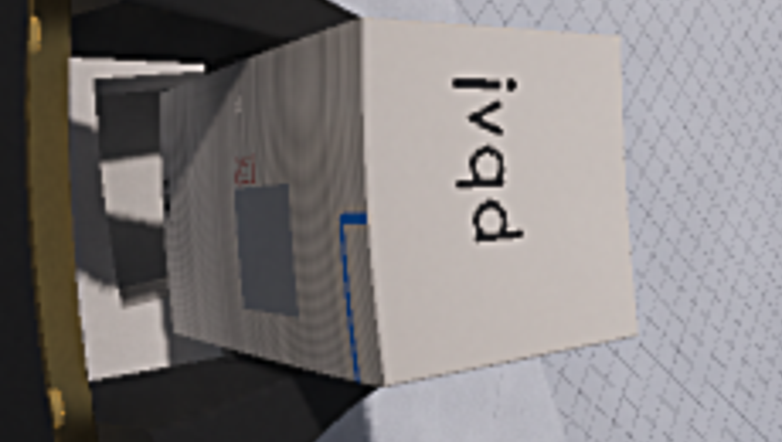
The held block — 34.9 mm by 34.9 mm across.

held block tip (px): x=258, y=207
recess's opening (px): x=189, y=180
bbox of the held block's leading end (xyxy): [159, 93, 356, 332]
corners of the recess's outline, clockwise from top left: x=93, y=78, x=258, y=67, x=281, y=269, x=121, y=309
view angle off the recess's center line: 28 deg
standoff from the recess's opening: 27 mm
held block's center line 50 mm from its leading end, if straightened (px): x=447, y=191
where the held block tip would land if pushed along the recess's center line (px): x=185, y=213
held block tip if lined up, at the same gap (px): x=262, y=171

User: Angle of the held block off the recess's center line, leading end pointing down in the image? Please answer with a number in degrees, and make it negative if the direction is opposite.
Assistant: 0

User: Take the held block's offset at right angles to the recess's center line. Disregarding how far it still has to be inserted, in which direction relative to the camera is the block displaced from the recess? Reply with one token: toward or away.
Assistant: toward

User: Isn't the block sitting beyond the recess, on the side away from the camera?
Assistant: No

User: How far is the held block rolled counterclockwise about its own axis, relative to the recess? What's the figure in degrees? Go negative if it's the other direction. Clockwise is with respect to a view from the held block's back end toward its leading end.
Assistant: -5

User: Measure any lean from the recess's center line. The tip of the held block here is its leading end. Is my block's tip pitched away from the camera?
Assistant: Yes.

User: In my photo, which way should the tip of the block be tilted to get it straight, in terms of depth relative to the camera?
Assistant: Toward the camera
